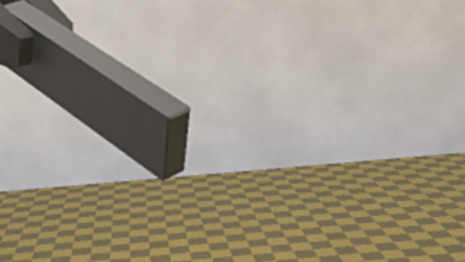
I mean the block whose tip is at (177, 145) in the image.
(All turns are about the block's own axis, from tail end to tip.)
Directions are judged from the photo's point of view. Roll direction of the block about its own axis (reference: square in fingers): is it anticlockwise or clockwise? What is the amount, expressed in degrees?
Anticlockwise, 8.7°

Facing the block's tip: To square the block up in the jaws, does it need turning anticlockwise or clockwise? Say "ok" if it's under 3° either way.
Clockwise

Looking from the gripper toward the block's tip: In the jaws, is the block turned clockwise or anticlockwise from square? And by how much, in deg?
Clockwise, 8.7°
